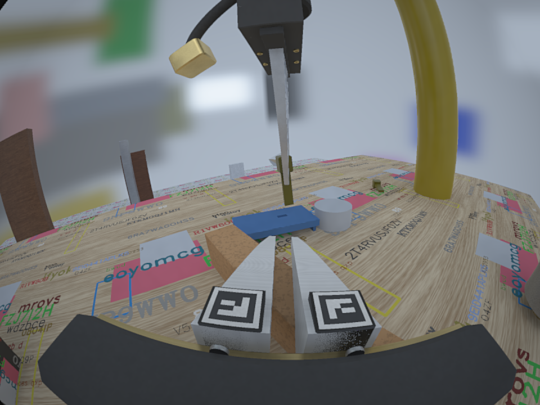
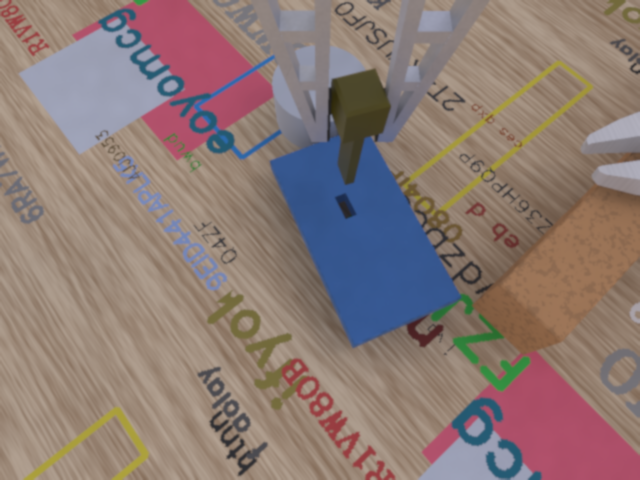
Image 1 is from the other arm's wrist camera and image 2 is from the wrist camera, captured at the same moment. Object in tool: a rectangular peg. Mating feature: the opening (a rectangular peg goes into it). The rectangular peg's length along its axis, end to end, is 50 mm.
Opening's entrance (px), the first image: [282, 215]
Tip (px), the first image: [289, 204]
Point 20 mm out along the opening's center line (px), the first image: [281, 197]
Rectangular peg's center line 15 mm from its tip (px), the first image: [287, 190]
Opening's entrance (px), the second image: [345, 205]
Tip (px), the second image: [345, 173]
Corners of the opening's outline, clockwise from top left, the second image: [334, 197], [345, 192], [356, 214], [345, 219]
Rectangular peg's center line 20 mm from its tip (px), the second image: [350, 145]
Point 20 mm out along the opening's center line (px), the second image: [348, 180]
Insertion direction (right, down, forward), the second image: [0.00, 0.37, 0.93]
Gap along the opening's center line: 12.0 mm
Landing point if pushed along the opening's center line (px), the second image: [343, 188]
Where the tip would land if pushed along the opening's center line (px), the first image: [289, 215]
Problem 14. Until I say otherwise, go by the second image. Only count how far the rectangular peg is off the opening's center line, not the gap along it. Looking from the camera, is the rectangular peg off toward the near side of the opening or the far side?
Far side
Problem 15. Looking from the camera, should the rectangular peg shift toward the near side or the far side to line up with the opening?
Near side
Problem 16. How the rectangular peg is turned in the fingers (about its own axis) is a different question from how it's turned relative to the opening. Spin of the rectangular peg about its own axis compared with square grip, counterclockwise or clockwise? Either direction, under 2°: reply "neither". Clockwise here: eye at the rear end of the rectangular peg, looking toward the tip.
Counterclockwise
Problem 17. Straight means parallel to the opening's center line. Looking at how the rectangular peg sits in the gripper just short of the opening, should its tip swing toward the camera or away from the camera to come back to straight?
Its tip should swing 3.5° toward the camera.
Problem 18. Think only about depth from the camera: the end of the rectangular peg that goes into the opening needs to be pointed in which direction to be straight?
Toward the camera
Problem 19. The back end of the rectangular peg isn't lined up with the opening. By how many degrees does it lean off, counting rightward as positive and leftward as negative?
+2.1°
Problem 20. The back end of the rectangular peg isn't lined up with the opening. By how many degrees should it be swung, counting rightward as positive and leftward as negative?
-2.1°
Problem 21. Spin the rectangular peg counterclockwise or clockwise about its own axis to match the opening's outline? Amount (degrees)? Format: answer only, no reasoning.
Counterclockwise, 5.9°
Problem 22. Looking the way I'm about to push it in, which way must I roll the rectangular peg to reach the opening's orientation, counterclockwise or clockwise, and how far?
Counterclockwise, 5.9°.
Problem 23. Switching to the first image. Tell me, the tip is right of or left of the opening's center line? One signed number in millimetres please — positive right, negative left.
7.5
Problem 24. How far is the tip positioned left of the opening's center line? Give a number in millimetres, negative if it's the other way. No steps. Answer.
-7.5
